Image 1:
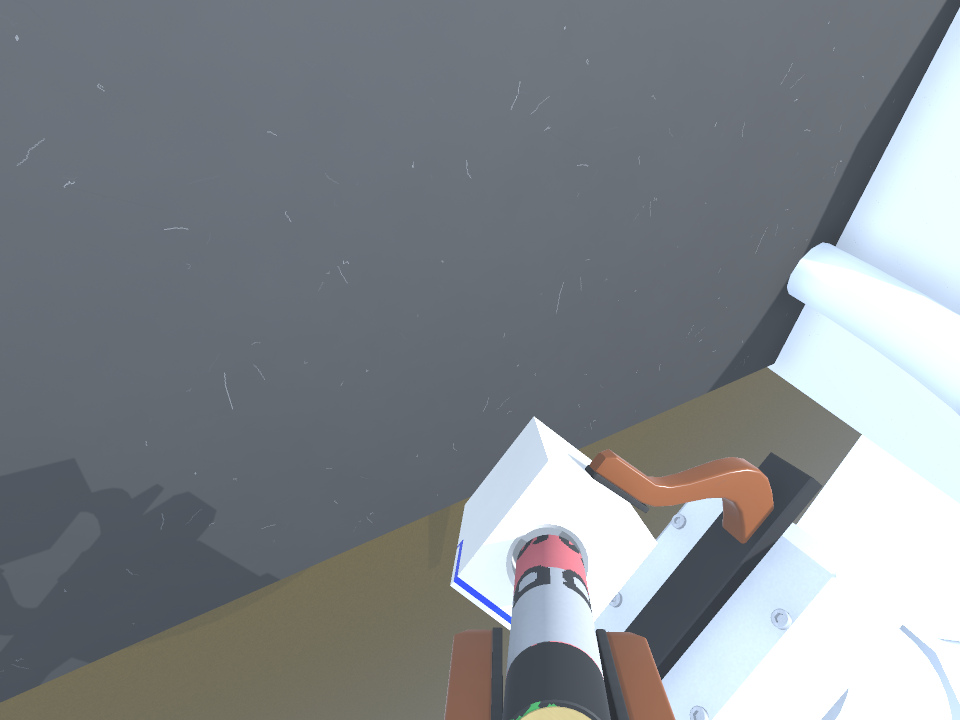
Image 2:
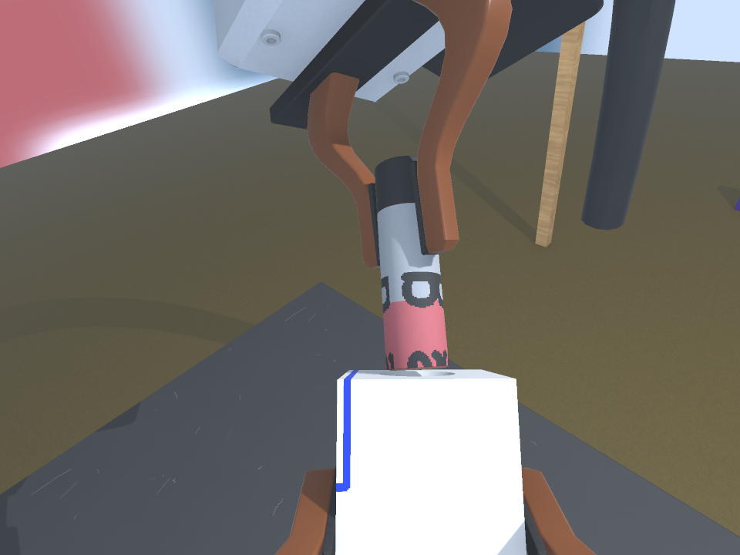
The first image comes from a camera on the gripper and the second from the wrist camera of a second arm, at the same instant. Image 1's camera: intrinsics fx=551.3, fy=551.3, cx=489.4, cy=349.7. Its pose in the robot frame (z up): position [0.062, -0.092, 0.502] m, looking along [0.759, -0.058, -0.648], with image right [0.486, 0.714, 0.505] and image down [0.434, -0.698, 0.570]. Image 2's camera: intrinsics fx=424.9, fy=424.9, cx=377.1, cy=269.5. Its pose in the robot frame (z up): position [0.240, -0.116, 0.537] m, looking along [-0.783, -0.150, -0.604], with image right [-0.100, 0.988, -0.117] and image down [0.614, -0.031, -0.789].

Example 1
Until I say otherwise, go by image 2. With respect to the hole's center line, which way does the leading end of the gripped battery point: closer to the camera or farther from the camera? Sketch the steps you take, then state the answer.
If it were straight, the gripped battery would be seen about 87° from end-on
It's seen about 89° from end-on
Its tail end leans 89 - 87 = 2° farther from the camera, so its leading end points closer to the camera
Final answer: closer

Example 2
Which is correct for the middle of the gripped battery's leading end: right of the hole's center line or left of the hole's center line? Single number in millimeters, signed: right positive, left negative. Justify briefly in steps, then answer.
Leading end at (417, 369), hole at (416, 373)
Gap along the axis ≈ 1.0 mm
Pushed straight in, it lands at (417, 373)
Its miss has a component of 1.2 px right
Scale that way ≈ 4.37 px/mm
Offset = 1.2 / 4.37 = 0.3 mm
Final answer: +0.3

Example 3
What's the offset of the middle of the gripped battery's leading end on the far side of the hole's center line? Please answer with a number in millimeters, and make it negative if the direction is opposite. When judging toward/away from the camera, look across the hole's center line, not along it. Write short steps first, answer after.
Image 2: leading end at (417, 369), hole at (416, 373)
Image 1: leading end at (549, 566), hole at (547, 564)
Let g be the gap along the axis, d the offset away from image 2's camera, and s the offset to the right in image 2
s ≈ 0.3 mm
In image 2 it looks 1.0 mm out along the axis: 1.0 g + 0.07 d = 1.0
In image 1 it looks 0.5 mm out along the axis: 0.43 g - 0.72 d - 0.55 s = 0.5
Solving: g = 1.0 mm, d = -0.3 mm
Final answer: -0.3

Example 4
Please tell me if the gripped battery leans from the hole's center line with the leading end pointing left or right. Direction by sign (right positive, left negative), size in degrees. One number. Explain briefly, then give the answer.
Leading end at (417, 369)
50 mm back along its center line: (402, 168)
If it were straight, that would be at (413, 163)
The difference has a component of 11.2 px left
At about 3.98 px/mm, that's 11.2 / 3.98 = 2.8 mm
Its tail end leans asin(2.8 / 50) = 3° that way, so its leading end points right
Final answer: +3
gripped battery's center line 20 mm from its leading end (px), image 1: (552, 619)
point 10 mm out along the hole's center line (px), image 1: (551, 587)
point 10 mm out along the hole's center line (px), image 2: (415, 329)
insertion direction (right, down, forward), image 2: [0.01, 0.99, -0.17]
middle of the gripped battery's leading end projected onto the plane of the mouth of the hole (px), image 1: (549, 564)

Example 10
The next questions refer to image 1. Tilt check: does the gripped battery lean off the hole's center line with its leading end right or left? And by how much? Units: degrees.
4 degrees right

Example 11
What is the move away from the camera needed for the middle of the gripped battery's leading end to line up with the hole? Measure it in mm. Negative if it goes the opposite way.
-0.1
